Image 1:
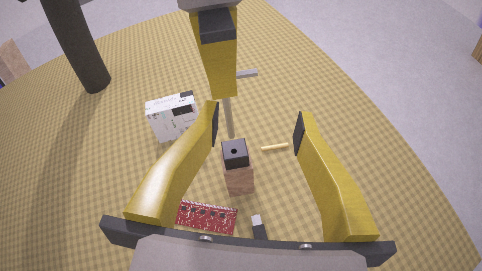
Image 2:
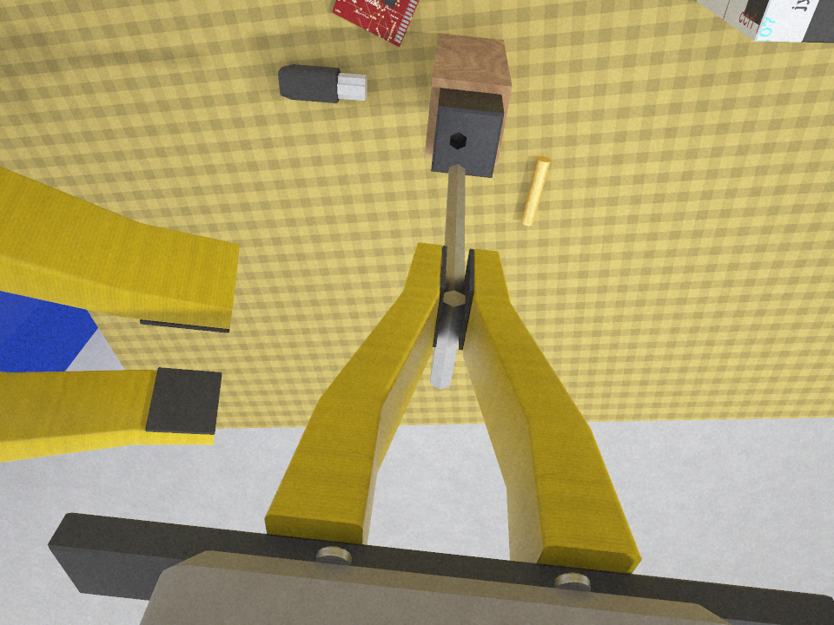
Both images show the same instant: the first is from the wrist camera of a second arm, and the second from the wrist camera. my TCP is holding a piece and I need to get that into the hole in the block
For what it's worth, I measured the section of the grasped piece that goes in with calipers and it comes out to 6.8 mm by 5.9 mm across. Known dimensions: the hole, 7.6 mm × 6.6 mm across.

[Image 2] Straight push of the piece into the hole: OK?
Yes. It's lined up and straight, so push it straight in.
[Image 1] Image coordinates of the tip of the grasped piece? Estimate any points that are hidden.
(231, 136)
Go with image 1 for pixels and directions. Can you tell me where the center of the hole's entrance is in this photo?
(233, 151)
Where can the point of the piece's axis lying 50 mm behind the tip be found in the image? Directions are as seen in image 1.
(226, 102)
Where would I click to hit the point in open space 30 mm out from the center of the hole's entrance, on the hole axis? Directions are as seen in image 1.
(231, 135)
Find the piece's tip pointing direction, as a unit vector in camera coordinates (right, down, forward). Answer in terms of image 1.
[0.06, 0.59, 0.80]
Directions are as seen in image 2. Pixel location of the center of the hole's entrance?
(458, 141)
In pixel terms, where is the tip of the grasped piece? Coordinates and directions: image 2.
(456, 172)
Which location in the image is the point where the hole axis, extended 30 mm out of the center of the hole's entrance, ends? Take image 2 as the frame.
(457, 174)
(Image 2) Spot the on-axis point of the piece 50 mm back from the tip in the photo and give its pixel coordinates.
(454, 247)
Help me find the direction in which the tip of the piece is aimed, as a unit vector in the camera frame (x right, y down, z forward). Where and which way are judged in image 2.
[0.07, -0.64, 0.76]
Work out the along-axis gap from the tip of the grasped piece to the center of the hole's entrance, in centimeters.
2.76 cm
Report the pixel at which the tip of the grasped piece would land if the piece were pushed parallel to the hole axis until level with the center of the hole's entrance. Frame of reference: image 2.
(457, 141)
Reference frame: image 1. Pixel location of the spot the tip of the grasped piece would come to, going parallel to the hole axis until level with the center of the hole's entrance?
(234, 151)
